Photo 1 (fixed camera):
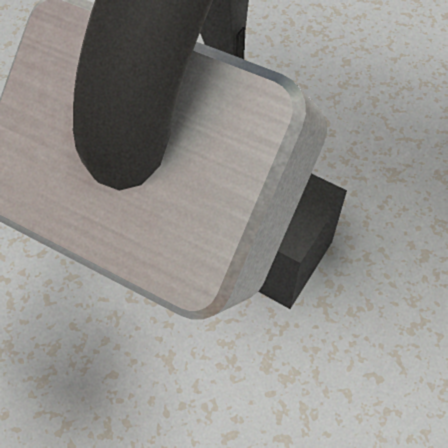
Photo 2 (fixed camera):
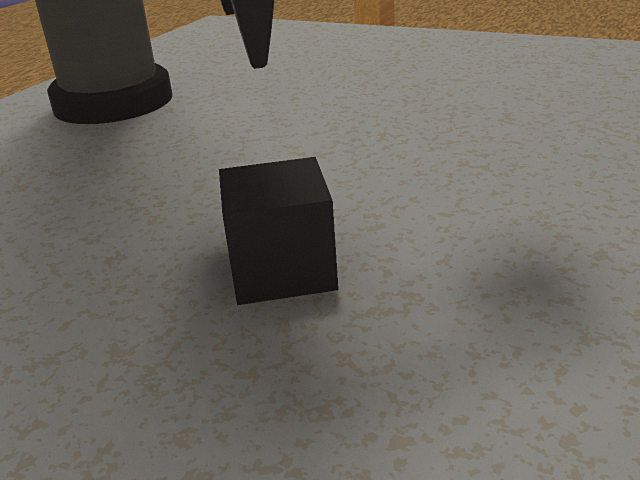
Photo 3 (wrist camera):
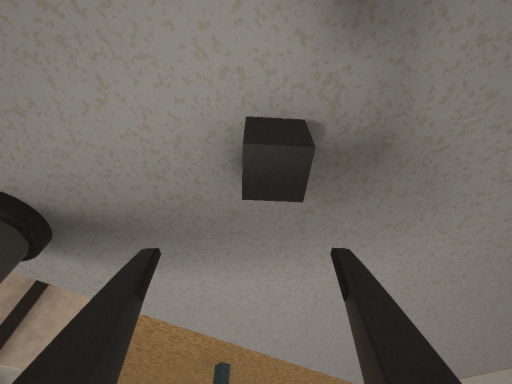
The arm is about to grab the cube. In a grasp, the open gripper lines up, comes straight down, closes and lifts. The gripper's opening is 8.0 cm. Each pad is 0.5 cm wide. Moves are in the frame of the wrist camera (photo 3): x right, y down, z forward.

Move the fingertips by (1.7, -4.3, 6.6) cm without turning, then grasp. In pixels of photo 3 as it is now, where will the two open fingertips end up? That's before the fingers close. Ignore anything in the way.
(219, 171) and (326, 171)

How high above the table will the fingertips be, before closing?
2.2 cm

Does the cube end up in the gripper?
Yes
